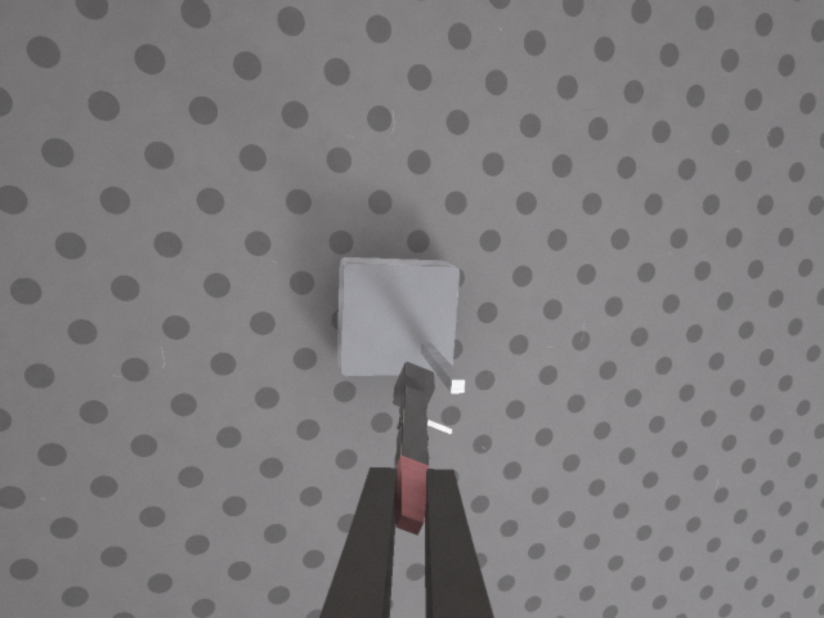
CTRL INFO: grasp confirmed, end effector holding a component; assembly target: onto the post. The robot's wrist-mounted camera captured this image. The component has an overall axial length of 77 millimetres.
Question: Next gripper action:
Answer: Tilt the component's tail end 13° right, pivoting on its leading end. Turn it 19° counterclockwise, as seen from its tail end. Move the component 19.5 mm right and 7.5 mm toward the bottom of the picture. Then guide it straight on.
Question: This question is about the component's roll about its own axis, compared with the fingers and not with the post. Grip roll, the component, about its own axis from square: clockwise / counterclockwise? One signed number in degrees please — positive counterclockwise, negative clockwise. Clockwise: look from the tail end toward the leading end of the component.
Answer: -21
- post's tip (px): [457, 386]
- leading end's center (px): [414, 379]
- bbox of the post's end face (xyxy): [451, 380, 464, 393]
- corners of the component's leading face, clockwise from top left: [405, 360], [434, 372], [422, 398], [393, 387]
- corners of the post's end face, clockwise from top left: [452, 380], [464, 380], [463, 392], [451, 393]
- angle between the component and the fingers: 0°
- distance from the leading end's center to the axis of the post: 20.9 mm
